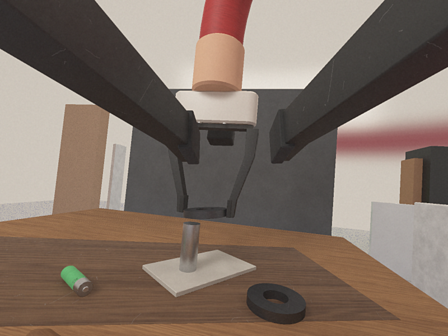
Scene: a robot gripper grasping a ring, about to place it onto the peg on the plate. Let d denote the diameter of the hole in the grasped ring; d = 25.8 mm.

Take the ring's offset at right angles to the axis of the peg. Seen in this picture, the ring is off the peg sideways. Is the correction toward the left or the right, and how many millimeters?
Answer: Toward the left, 17.1 mm
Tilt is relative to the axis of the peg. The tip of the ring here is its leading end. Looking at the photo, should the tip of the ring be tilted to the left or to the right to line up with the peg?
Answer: To the left.
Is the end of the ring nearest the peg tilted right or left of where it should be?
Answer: right
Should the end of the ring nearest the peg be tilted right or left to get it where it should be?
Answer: left
